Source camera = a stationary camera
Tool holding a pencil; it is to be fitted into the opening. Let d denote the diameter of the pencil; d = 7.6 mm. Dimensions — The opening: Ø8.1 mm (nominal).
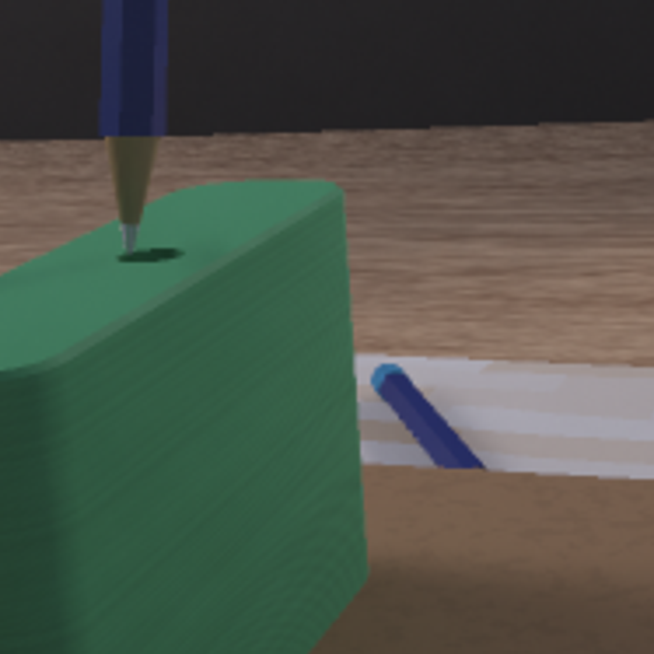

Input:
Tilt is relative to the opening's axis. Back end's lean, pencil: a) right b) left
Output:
a

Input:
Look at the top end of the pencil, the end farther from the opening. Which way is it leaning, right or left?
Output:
Right

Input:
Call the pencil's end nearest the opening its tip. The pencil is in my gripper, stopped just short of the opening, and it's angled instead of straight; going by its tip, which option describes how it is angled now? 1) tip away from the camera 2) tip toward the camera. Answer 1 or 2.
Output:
2

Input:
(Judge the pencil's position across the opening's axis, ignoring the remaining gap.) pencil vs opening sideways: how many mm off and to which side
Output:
2.4 mm, left
